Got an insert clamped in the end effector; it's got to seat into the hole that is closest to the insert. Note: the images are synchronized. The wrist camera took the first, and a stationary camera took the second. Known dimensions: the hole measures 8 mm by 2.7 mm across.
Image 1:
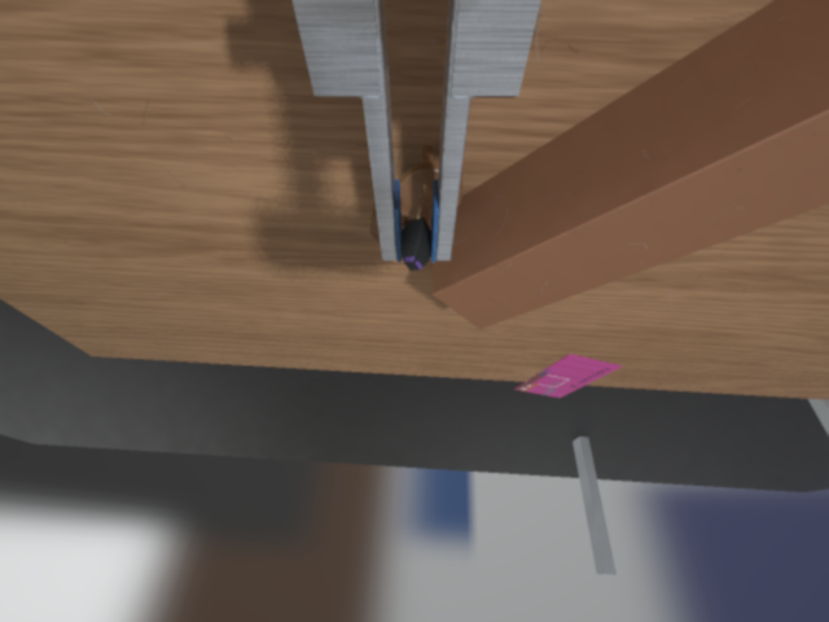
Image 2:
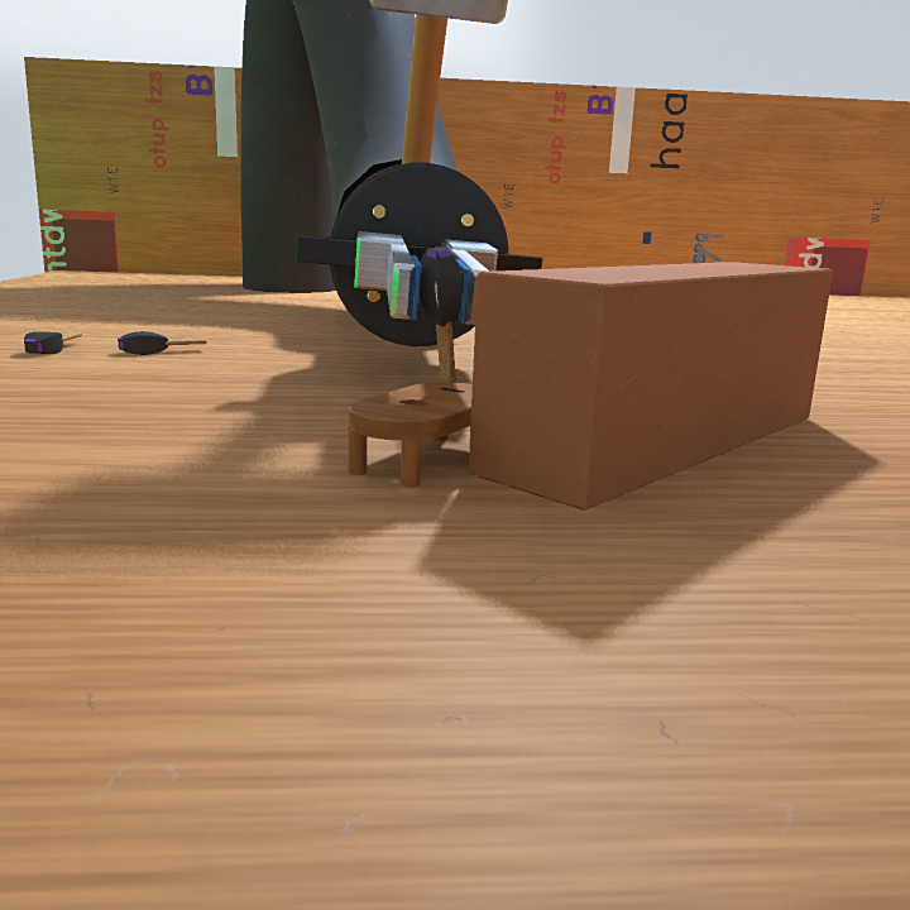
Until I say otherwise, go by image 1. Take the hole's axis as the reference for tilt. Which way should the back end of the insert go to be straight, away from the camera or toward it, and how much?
Toward the camera, 9 degrees.
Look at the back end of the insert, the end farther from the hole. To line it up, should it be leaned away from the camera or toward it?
Toward it
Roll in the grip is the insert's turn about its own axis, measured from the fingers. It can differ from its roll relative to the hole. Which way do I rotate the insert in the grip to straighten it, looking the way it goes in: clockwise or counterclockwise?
clockwise
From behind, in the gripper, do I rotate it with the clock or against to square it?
with
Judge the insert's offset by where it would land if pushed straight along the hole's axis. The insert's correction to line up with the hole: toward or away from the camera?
Away
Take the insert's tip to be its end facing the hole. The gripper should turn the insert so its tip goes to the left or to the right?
So the tip goes to the left.
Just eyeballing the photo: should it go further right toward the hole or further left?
It should go further right.
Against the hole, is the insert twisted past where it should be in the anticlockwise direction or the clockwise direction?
clockwise
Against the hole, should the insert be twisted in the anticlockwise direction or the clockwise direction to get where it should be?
anticlockwise
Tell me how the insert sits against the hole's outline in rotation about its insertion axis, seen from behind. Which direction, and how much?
Clockwise, 31 degrees
